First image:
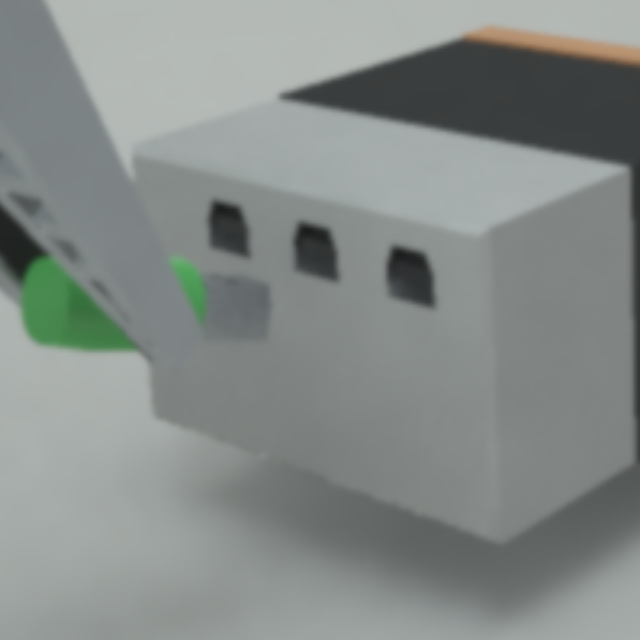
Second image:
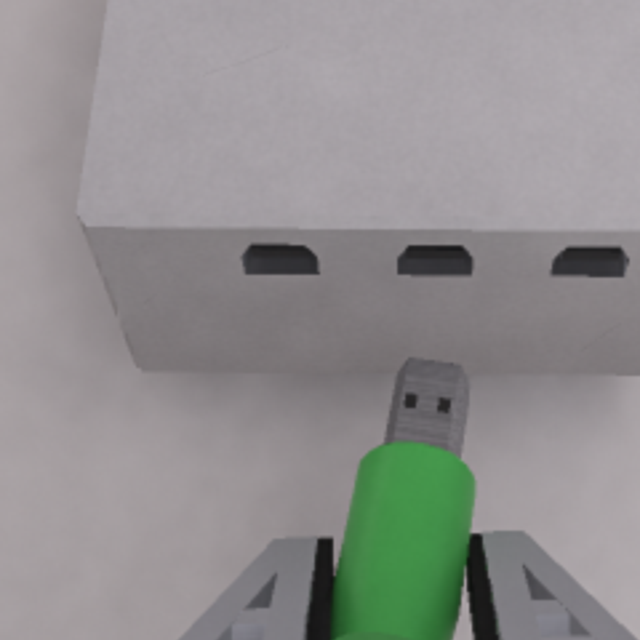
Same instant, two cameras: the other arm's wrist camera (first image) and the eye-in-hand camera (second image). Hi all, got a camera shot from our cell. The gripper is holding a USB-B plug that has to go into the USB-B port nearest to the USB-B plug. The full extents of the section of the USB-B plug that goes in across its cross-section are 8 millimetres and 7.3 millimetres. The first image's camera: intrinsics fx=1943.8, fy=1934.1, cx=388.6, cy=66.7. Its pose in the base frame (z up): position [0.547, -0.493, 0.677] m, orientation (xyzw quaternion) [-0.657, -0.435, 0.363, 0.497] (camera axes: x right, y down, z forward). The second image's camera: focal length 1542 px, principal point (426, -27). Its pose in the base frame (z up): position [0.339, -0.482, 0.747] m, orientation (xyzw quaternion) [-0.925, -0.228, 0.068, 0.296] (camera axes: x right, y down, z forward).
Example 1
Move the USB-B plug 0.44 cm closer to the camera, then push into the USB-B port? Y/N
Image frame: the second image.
No. Swing the USB-B plug's rear end 8° right and 17° farther from the camera, pivoting on its tip. Then make that move, and guide it straight in.
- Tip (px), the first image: (253, 306)
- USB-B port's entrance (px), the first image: (315, 250)
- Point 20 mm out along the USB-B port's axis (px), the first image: (208, 293)
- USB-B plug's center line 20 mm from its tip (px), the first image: (127, 303)
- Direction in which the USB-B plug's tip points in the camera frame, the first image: [0.75, 0.10, 0.66]
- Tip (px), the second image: (433, 380)
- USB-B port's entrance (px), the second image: (435, 260)
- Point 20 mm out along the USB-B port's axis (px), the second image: (435, 439)
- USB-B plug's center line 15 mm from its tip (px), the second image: (413, 501)
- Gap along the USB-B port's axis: 1.20 cm
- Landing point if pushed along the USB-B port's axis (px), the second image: (433, 277)
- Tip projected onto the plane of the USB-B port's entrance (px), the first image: (316, 280)
